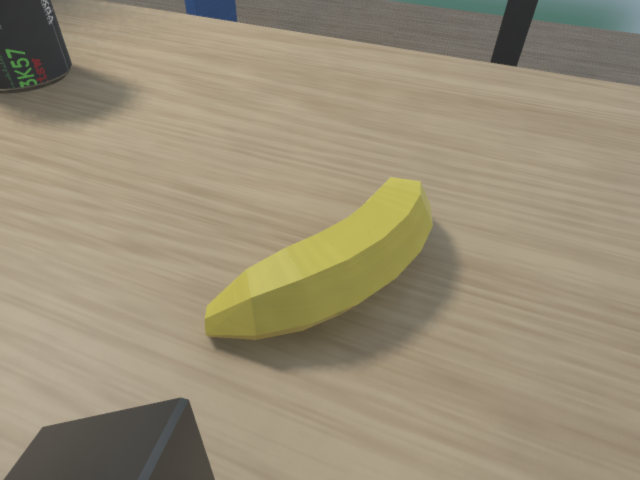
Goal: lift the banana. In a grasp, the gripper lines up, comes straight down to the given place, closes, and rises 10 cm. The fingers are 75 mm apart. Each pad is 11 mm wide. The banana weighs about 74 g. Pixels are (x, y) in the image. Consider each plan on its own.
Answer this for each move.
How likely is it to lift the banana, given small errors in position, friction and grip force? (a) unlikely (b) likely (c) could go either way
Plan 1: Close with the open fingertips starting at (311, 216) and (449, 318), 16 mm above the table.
c
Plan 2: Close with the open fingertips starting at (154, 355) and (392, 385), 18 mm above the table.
a
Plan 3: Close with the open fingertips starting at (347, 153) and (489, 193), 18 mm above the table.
a
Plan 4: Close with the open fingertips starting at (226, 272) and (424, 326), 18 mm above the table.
a
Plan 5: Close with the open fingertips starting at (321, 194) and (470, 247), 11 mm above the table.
b
